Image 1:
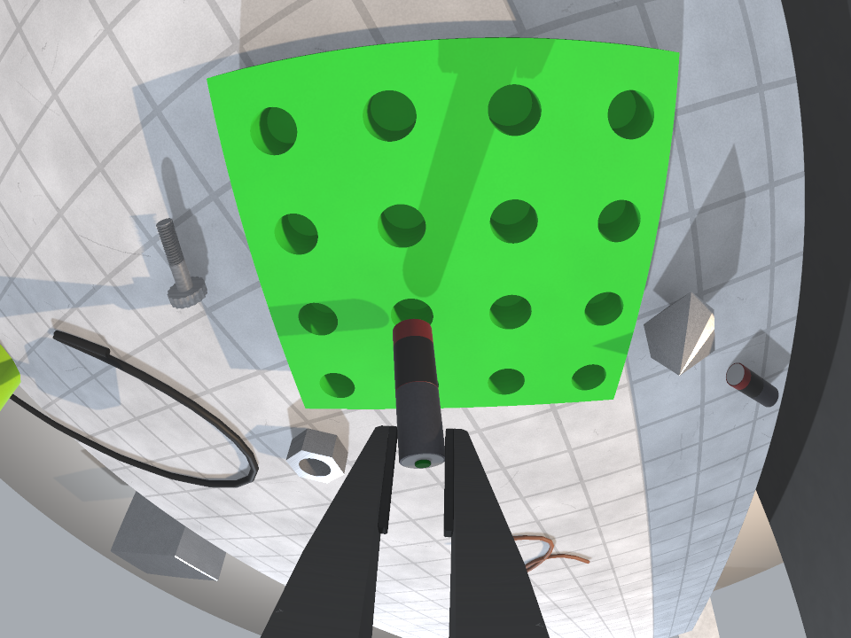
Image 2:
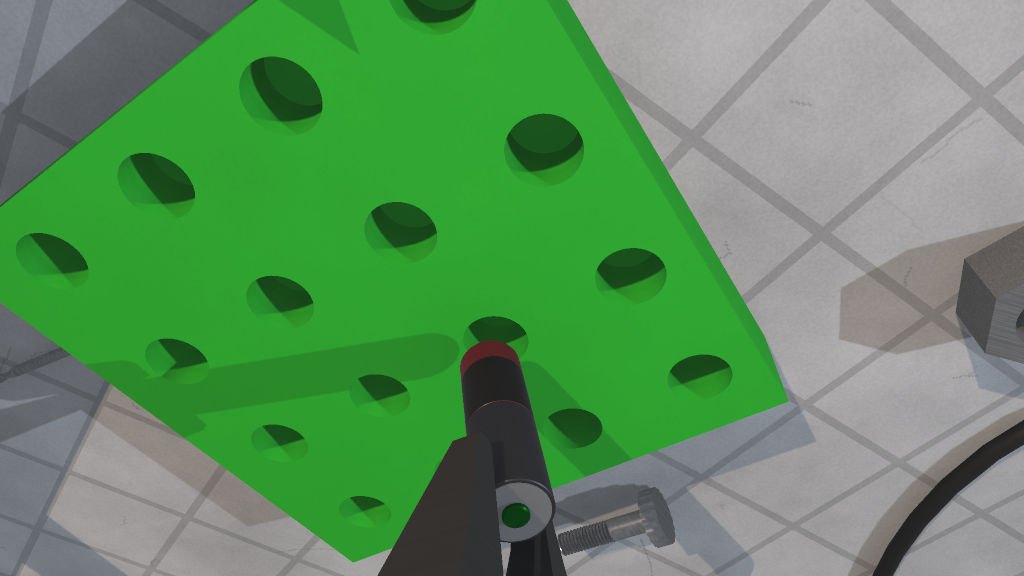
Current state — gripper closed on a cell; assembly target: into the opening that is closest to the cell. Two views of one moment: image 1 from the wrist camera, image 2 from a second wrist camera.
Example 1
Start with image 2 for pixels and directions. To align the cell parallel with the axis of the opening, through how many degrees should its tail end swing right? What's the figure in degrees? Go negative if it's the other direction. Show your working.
Tip at (490,366)
50 mm back along its center line: (515,513)
If it were straight, that would be at (472,557)
The difference has a component of 38.5 px right
At about 5.63 px/mm, that's 38.5 / 5.63 = 6.8 mm
Its tail end leans asin(6.8 / 50) = 8° that way, so its tip points left
Answer: -8
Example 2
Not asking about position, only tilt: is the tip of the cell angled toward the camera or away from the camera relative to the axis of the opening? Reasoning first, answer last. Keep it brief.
If it were straight, the cell would be seen about 44° from end-on
It's seen about 31° from end-on
Its tail end leans 44 - 31 = 13° toward the camera, so its tip points away from the camera
Answer: Away
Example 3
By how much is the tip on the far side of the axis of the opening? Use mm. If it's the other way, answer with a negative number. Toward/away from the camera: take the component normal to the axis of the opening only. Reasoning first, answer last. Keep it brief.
Image 2: tip at (490,366), opening at (495,341)
Image 1: tip at (412,330), opening at (411,316)
Let g be the gap along the axis, d the offset away from image 2's camera, and s the offset to the right in image 2
s ≈ -0.8 mm
In image 2 it looks 6.0 mm out along the axis: 0.67 g + 0.75 d = 6.0
In image 1 it looks 5.1 mm out along the axis: 0.6 g - 0.37 d + 0.7 s = 5.1
Solving: g = 9.3 mm, d = -0.3 mm
Answer: -0.3
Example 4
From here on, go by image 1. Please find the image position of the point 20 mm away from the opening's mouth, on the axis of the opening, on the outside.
(408,351)
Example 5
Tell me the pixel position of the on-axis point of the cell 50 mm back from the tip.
(422,461)
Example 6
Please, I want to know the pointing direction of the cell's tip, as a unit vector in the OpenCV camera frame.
[-0.08, -0.78, 0.62]
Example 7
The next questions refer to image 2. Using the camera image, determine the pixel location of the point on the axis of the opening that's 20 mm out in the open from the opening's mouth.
(490,400)
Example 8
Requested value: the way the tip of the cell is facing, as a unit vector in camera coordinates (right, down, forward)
[-0.12, -0.41, 0.90]
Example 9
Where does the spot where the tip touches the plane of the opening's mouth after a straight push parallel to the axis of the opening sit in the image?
(492,340)
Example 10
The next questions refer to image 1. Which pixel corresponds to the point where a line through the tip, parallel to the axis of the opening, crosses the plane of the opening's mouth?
(413,315)
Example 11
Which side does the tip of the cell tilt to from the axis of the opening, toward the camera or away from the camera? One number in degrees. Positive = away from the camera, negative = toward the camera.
-14
